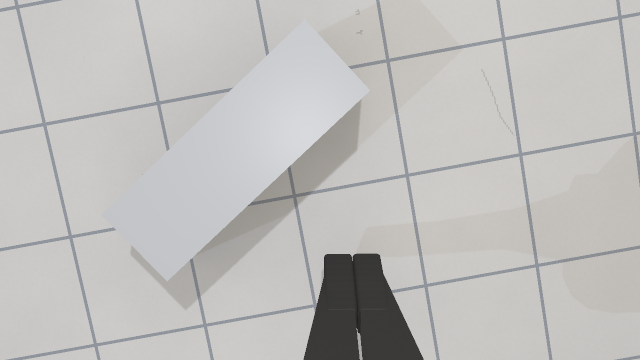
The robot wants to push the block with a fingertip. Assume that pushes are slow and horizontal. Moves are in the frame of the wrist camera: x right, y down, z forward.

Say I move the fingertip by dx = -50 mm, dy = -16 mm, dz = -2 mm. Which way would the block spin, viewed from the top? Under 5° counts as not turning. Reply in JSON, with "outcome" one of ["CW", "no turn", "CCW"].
{"outcome": "CW"}
